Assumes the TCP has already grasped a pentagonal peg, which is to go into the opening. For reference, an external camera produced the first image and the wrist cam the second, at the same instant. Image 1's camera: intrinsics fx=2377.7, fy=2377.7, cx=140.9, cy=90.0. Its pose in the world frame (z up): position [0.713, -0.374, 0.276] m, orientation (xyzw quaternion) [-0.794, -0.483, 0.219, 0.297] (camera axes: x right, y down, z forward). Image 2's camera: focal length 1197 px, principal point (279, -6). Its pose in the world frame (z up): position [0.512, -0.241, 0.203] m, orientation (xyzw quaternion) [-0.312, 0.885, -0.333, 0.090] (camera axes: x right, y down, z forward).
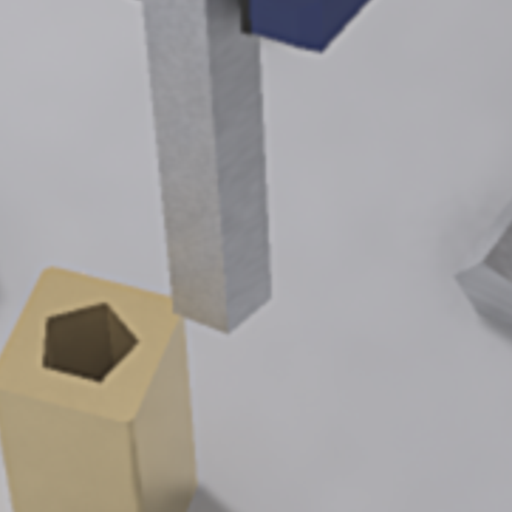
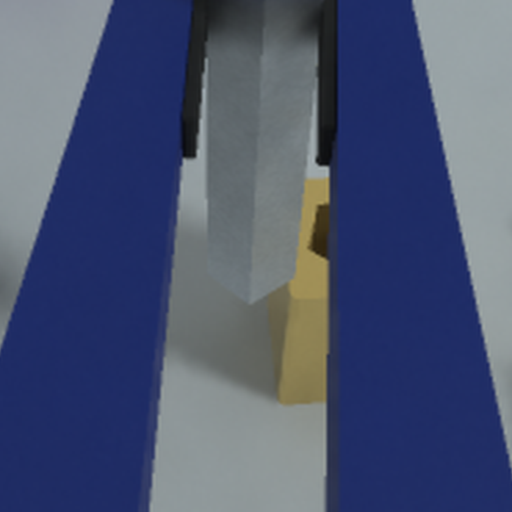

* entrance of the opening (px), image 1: (87, 342)
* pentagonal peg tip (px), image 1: (220, 292)
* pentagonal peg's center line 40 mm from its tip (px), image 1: (202, 62)
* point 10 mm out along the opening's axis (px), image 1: (80, 289)
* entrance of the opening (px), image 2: (347, 234)
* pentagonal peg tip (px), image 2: (251, 263)
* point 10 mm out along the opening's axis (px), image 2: (354, 198)
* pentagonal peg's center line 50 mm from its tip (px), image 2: (264, 19)
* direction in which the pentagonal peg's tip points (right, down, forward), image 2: [-0.04, 0.67, 0.74]
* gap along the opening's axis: 6.6 mm
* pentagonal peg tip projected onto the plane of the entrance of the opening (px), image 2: (250, 285)
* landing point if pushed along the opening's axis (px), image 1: (222, 327)

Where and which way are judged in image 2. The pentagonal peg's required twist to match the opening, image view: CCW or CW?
CCW

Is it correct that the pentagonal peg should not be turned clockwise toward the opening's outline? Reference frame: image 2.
Yes

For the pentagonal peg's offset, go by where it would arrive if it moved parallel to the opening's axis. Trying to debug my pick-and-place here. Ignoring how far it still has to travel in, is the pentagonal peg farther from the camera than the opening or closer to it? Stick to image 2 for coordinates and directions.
Closer

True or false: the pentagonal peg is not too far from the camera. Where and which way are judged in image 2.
True

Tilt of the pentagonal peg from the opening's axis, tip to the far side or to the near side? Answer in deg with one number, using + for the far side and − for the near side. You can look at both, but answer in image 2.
-2

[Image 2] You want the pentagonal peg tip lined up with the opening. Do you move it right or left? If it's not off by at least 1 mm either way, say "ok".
right

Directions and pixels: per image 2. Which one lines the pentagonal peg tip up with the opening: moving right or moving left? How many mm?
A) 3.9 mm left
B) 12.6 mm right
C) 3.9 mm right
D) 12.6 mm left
B

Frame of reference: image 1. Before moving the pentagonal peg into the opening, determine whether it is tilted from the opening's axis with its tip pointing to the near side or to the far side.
far side

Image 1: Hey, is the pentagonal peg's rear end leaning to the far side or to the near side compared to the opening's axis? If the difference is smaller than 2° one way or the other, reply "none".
none
